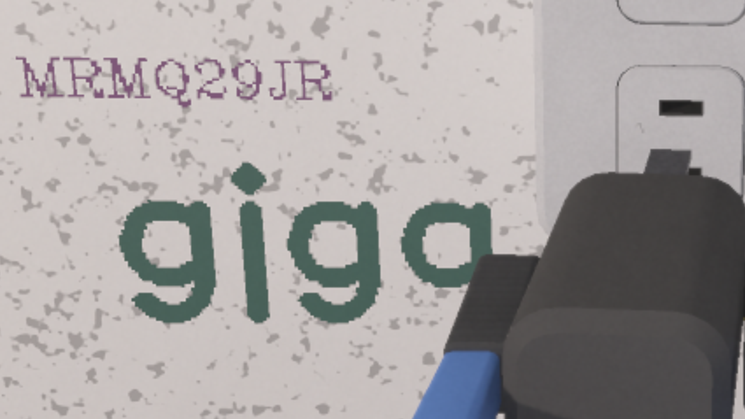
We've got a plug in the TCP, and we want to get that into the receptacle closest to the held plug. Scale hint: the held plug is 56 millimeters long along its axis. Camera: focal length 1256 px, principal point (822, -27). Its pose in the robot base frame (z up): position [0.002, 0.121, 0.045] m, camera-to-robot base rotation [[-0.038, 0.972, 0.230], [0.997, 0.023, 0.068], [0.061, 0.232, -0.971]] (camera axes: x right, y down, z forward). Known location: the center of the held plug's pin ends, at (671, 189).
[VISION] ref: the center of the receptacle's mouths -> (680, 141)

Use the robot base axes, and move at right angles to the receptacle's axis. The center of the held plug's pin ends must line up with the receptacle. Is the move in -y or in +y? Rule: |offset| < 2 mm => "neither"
neither
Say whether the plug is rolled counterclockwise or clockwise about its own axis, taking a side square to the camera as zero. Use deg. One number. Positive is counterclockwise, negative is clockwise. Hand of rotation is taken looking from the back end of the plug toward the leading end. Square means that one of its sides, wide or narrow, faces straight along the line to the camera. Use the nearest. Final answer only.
13
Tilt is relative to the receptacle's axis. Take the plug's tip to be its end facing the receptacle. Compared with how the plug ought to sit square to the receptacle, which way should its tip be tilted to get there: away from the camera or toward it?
Away from the camera
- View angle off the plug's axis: 27 degrees
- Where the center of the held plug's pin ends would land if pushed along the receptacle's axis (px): (679, 128)
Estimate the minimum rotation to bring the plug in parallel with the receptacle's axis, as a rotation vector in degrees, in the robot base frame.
[-3, -3, 0]
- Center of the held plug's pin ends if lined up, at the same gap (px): (672, 204)
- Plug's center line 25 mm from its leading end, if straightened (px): (661, 261)
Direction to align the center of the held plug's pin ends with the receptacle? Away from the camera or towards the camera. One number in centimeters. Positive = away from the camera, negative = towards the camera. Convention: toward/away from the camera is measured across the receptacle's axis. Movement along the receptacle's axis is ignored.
0.25
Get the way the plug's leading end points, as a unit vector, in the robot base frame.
[-0.06, 0.06, -1.00]
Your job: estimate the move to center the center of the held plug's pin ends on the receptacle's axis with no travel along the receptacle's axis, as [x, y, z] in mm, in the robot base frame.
[2.5, 0.2, 0.0]
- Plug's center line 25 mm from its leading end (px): (650, 271)
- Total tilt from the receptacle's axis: 5 degrees
